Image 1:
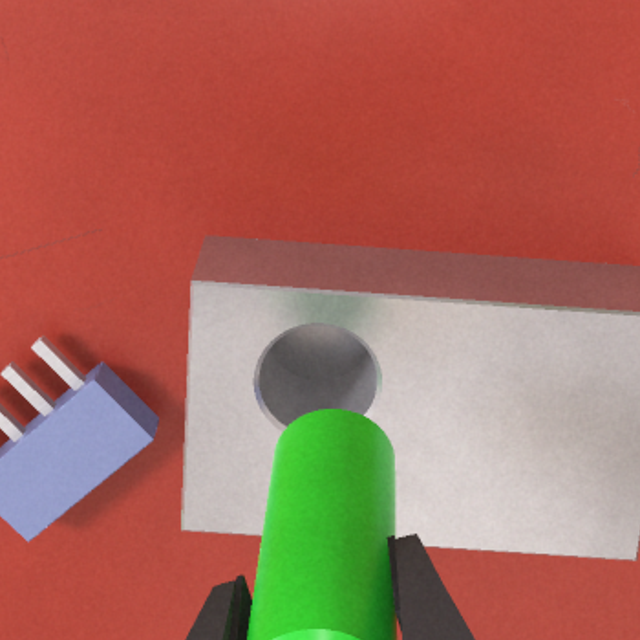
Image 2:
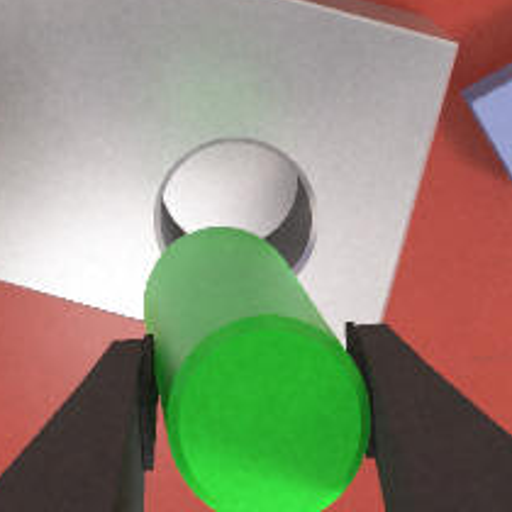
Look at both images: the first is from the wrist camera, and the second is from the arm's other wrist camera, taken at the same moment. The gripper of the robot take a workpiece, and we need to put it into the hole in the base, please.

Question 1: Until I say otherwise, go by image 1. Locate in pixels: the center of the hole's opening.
(318, 383)
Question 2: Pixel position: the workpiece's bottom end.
(334, 457)
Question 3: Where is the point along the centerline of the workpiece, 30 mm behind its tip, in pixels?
(325, 591)
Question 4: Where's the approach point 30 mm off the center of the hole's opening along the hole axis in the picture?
(315, 466)
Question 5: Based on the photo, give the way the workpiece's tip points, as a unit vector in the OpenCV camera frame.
[0.04, -0.41, 0.91]
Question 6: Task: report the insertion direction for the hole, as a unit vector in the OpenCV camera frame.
[0.00, -0.32, 0.95]
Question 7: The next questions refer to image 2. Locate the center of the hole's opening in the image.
(235, 219)
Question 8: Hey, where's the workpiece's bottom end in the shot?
(219, 303)
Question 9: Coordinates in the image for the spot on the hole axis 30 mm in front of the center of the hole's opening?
(247, 286)
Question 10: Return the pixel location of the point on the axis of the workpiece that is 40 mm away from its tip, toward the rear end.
(259, 396)
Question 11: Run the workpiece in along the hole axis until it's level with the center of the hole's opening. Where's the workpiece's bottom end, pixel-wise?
(211, 231)
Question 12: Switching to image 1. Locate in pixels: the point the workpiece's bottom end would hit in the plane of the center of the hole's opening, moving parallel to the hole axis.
(334, 371)
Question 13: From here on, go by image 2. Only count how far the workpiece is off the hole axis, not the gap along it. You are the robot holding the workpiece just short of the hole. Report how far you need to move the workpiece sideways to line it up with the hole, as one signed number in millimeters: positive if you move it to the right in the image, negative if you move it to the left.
+3.2 mm
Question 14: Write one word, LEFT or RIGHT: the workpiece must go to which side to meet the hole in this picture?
RIGHT
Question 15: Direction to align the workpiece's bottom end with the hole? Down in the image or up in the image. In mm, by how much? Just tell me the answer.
Up, 1.6 mm
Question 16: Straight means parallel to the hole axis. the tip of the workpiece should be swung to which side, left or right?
right
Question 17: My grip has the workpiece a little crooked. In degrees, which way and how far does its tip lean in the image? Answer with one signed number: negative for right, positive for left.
3.2°
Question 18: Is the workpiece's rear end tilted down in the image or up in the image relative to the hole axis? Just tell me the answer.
Up
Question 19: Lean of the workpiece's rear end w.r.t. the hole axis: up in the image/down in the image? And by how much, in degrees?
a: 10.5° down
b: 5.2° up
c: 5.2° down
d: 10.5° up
b
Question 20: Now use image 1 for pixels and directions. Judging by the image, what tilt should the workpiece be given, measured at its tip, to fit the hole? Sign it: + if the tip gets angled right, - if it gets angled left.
-2.0°
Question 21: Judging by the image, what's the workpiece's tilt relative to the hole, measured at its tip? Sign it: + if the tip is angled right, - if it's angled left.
2.0°
